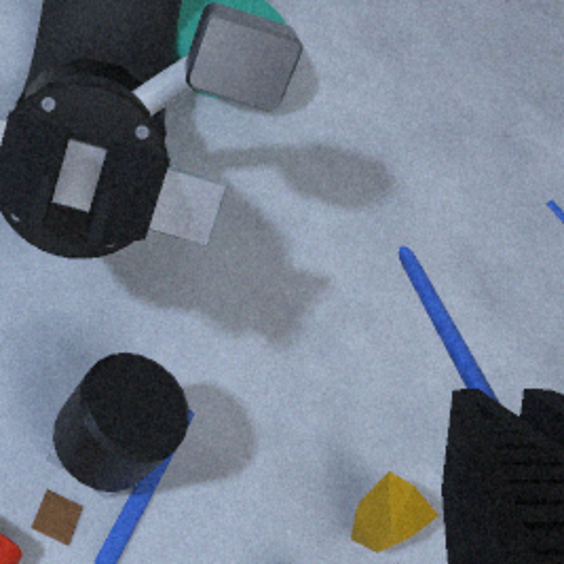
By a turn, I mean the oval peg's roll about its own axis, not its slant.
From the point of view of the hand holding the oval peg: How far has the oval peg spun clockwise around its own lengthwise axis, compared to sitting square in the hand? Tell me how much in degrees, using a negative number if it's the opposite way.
-32

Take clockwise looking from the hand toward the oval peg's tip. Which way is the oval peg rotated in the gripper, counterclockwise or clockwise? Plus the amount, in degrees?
32° counterclockwise
